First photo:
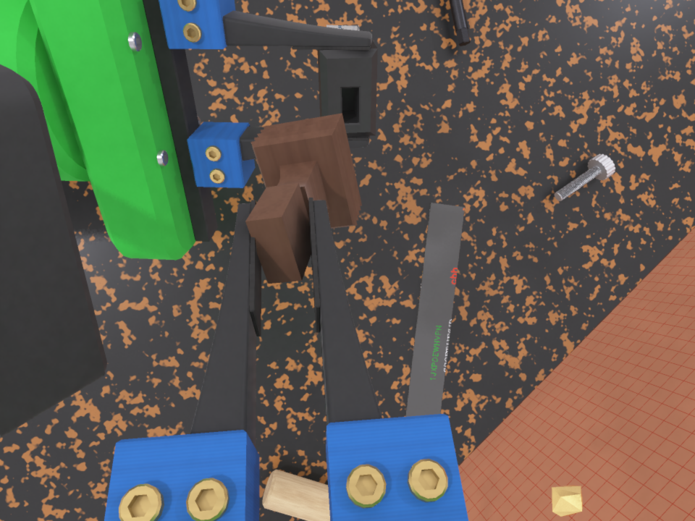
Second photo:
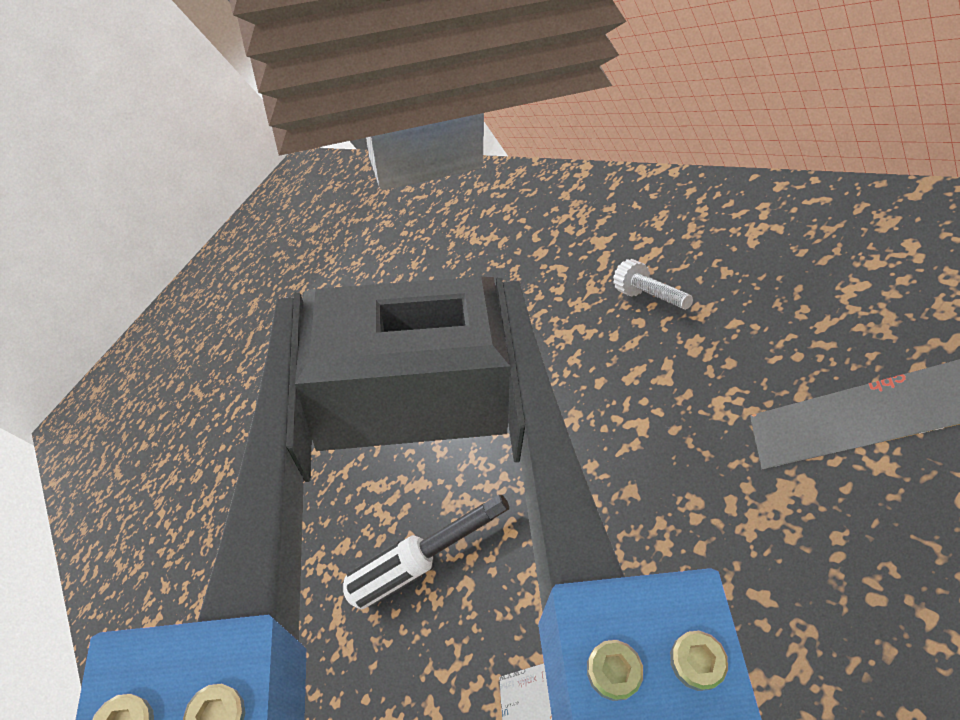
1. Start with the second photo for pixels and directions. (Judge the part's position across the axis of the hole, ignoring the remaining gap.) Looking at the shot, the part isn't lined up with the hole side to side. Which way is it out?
Right
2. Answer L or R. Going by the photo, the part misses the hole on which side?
R
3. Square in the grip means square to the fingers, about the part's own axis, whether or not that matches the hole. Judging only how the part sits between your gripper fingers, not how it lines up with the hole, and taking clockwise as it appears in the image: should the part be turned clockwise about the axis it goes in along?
Yes
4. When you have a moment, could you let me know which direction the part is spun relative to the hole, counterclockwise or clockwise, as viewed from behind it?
Counterclockwise
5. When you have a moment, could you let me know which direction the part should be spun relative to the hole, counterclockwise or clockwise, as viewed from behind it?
Clockwise
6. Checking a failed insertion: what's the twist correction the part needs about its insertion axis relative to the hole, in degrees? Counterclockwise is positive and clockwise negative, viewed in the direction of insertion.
-11.5°
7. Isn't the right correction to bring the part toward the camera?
No
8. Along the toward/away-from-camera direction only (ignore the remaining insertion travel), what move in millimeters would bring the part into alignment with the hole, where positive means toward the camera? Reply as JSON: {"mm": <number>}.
{"mm": -10}
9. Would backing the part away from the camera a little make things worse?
No
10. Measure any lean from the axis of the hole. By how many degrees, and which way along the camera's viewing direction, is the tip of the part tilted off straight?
13.5° away from the camera
